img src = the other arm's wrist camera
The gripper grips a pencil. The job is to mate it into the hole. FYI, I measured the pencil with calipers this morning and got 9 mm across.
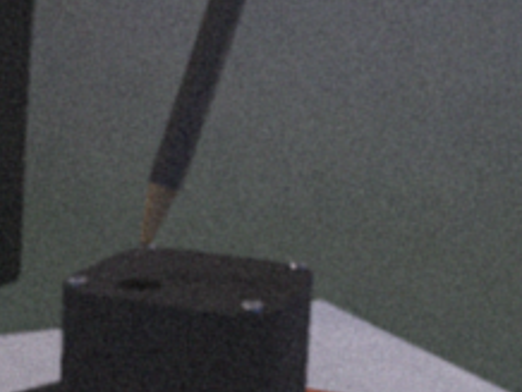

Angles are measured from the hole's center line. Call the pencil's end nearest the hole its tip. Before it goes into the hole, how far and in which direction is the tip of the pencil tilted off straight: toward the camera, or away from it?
5° toward the camera

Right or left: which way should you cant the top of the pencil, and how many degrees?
Left, 17 degrees

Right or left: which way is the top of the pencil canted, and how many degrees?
Right, 17 degrees

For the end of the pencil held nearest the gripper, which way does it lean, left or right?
right

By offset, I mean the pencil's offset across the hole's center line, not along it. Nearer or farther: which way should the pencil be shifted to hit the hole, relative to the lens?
Nearer
